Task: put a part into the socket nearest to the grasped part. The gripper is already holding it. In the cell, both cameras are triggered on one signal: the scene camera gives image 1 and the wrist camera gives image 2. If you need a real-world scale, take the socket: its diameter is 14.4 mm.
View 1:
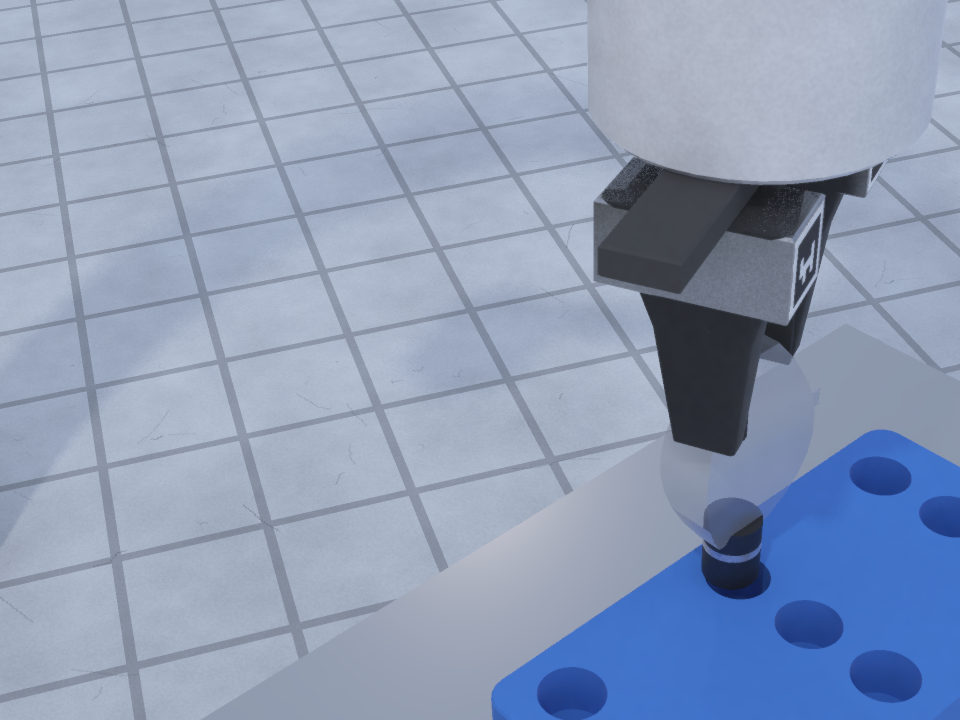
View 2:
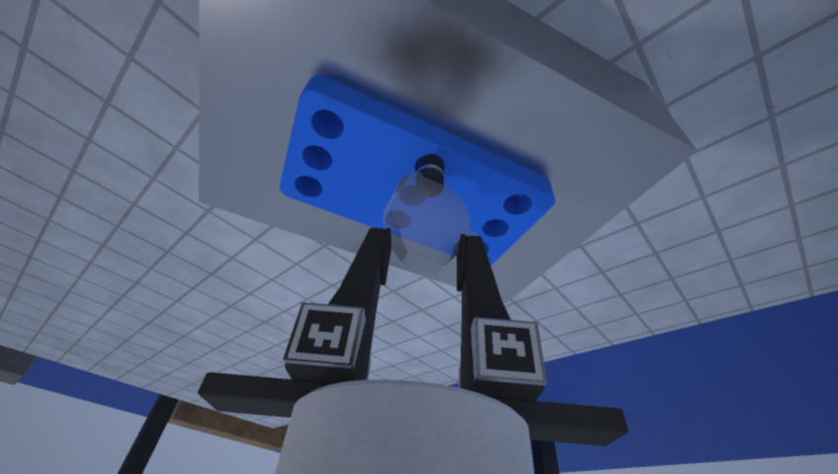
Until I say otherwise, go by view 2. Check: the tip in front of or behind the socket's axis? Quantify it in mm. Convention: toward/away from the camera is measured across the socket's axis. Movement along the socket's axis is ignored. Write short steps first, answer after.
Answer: View 2: tip at [431, 164], socket at [429, 167]
View 1: tip at [729, 570], socket at [737, 576]
Let g be the gap along the axis, d the offset away from view 2's camera, and s the offset to the right in view 2
s ≈ 0.6 mm
In view 2 it looks -1.4 mm out along the axis: 0.6 g + 0.8 d = -1.4
In view 1 it looks 1.1 mm out along the axis: 0.73 g - 0.2 d + 0.66 s = 1.1
Solving: g = 0.4 mm, d = -2.1 mm
Answer: 2.1 mm in front
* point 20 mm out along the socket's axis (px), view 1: [742, 507]
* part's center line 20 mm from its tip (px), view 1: [734, 501]
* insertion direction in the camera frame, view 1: [0.05, 0.81, 0.58]
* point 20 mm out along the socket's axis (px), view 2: [427, 195]
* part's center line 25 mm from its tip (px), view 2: [428, 200]
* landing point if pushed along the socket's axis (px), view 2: [431, 164]
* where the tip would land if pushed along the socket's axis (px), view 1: [729, 572]
